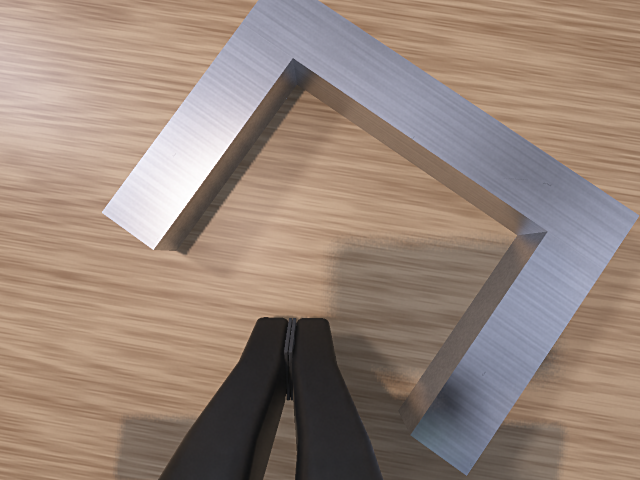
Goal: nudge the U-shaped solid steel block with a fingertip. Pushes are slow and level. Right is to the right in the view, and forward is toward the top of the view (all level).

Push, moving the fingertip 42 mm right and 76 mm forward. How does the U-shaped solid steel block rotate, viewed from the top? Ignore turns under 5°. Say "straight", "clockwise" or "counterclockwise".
straight
